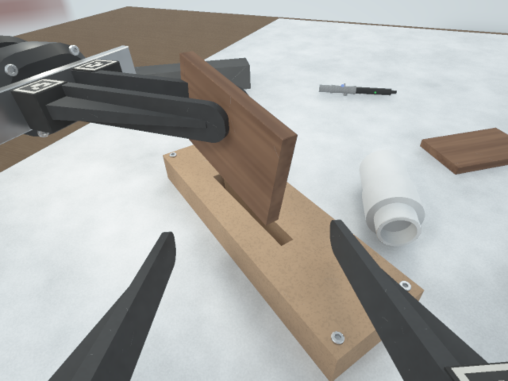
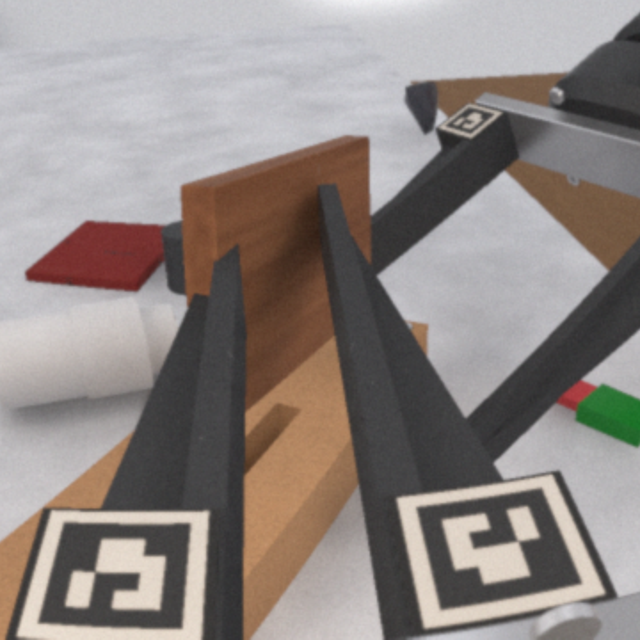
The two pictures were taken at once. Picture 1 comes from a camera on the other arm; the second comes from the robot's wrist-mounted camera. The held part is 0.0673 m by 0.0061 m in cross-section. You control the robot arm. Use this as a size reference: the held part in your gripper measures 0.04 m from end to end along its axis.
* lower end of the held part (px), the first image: (225, 172)
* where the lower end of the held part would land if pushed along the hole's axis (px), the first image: (231, 227)
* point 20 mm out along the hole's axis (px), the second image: (209, 415)
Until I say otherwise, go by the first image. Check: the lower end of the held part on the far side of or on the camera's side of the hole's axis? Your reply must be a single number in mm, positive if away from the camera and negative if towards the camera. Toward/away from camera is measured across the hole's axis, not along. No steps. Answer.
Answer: -16.7
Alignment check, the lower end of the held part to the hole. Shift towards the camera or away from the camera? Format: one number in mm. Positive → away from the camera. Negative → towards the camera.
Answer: 16.7
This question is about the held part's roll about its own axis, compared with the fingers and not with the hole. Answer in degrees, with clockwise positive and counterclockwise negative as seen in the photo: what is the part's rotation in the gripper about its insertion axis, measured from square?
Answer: +27°
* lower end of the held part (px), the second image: (299, 353)
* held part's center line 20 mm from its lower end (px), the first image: (227, 134)
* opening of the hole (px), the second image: (218, 485)
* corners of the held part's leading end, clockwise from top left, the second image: (195, 421), (347, 300), (371, 303), (227, 428)
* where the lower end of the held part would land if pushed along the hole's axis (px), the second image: (305, 480)
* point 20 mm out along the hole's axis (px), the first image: (246, 174)
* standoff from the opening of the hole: 34.3 mm
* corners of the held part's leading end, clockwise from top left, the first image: (184, 134), (195, 131), (278, 219), (265, 226)
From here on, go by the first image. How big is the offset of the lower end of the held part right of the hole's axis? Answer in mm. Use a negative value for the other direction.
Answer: -9.9
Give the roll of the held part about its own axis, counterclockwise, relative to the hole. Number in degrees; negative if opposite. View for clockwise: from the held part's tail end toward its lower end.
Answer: 2
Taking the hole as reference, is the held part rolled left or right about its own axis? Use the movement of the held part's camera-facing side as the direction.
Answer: right
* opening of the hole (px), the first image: (248, 204)
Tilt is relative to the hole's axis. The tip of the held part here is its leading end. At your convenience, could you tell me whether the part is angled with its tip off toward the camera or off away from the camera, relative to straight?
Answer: Away
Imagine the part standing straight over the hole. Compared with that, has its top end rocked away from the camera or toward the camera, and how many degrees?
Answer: Toward the camera, 6 degrees.
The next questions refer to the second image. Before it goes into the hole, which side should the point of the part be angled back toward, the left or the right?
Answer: It should be angled back toward the right.
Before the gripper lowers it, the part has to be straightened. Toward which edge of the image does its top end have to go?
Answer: Left
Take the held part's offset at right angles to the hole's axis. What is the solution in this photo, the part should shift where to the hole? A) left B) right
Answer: A
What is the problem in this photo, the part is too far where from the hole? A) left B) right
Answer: B
